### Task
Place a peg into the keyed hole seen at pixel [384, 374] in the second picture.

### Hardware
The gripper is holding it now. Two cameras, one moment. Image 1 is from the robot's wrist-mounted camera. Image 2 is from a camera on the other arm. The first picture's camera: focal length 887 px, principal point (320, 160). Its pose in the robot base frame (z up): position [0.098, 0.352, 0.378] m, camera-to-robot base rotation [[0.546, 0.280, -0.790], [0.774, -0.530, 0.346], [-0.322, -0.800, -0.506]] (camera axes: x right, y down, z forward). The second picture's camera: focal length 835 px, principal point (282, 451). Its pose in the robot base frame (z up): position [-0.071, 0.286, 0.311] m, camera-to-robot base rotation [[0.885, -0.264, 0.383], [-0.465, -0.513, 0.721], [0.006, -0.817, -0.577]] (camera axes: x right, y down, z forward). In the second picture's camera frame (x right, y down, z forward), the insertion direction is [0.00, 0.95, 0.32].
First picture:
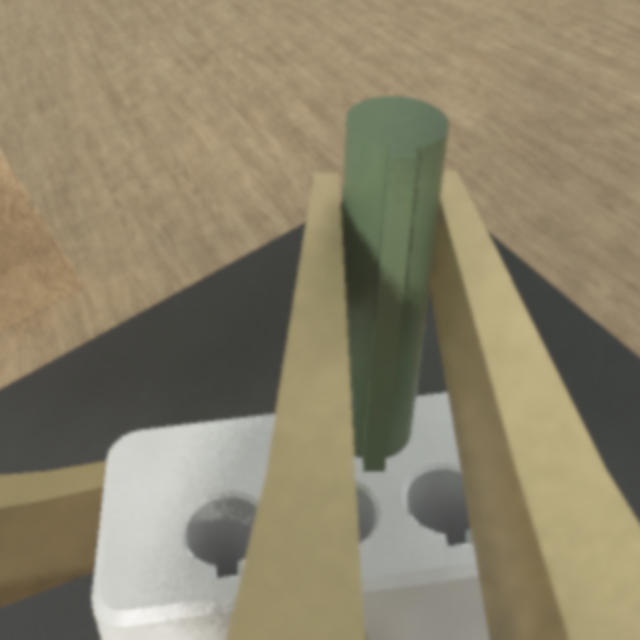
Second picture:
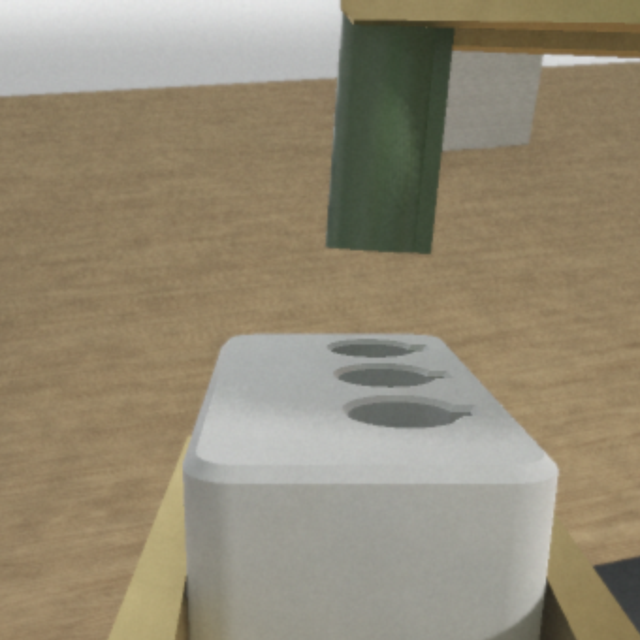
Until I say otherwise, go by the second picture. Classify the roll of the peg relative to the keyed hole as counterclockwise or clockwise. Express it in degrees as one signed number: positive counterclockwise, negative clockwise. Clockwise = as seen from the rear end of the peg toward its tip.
-7
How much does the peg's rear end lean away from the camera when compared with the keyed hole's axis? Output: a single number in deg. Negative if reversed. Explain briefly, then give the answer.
If it were straight, the peg would be seen about 85° from end-on
It's seen about 89° from end-on
Its rear end leans 89 - 85 = 4° farther from the camera, so its tip points closer to the camera
=> 4
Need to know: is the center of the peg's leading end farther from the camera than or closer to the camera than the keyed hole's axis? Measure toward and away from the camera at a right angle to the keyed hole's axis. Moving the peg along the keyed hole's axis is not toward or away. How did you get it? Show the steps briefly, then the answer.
The second picture: tip at (370, 250), keyed hole at (384, 374)
The first picture: tip at (371, 426), keyed hole at (336, 512)
Let g be the gap along the axis, d the offset away from the second picture's camera, and s the offset to the right in the second picture
s ≈ -2.8 mm
In the second picture it looks 18.7 mm out along the axis: 0.97 g + 0.23 d = 18.7
In the first picture it looks 6.6 mm across the axis (right is positive): 1.0 d - 0.02 s = 6.6
Solving: g = 17.7 mm, d = 6.5 mm
=> farther
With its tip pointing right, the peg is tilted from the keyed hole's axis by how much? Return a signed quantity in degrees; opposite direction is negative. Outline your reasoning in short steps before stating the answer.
Tip at (370, 250)
20 mm back along its center line: (382, 109)
If it were straight, that would be at (374, 107)
The difference has a component of 7.4 px right
At about 6.95 px/mm, that's 7.4 / 6.95 = 1.1 mm
Its rear end leans asin(1.1 / 20) = 3° that way, so its tip points left
=> -3
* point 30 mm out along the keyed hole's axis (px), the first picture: (330, 386)
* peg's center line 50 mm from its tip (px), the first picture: (392, 182)
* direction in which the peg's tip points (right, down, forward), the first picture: [-0.03, 0.84, 0.54]
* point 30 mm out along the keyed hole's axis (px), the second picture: (392, 164)
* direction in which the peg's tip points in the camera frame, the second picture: [-0.06, 0.96, 0.26]
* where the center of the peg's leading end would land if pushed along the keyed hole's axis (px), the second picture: (366, 364)
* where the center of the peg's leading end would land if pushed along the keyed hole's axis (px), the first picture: (372, 497)
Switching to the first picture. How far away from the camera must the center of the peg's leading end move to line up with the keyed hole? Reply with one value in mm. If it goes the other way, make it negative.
-2.9
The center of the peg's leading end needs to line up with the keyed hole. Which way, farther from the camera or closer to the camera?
closer
